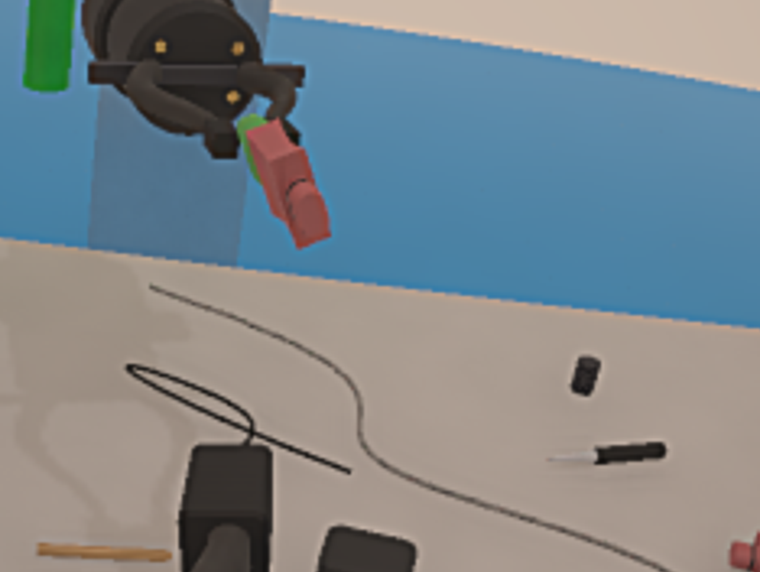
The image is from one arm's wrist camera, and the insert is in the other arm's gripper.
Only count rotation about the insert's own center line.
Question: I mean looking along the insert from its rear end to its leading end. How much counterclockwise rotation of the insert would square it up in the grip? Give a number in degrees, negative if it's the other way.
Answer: +23
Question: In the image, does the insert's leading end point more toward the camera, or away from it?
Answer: Toward
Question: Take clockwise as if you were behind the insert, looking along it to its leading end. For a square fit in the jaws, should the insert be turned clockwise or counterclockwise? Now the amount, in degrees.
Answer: 23° counterclockwise
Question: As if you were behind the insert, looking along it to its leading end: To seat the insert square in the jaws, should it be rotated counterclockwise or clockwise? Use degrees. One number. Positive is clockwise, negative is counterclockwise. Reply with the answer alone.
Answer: -23
